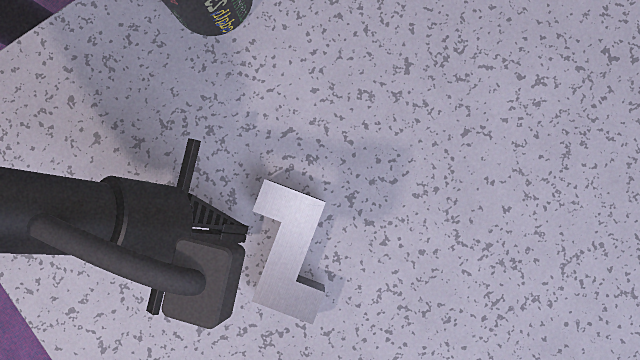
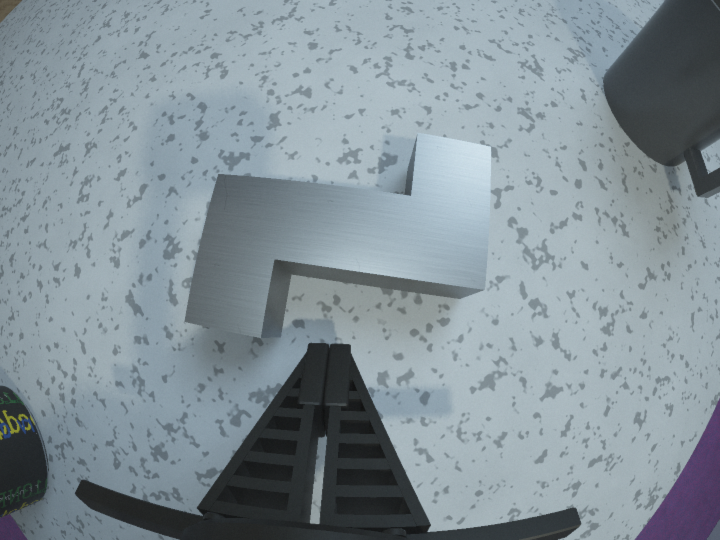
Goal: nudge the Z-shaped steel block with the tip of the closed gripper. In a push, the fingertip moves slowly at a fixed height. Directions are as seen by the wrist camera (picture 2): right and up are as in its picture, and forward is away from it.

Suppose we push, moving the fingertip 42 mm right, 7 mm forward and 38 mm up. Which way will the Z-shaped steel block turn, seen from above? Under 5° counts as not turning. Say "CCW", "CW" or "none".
CCW
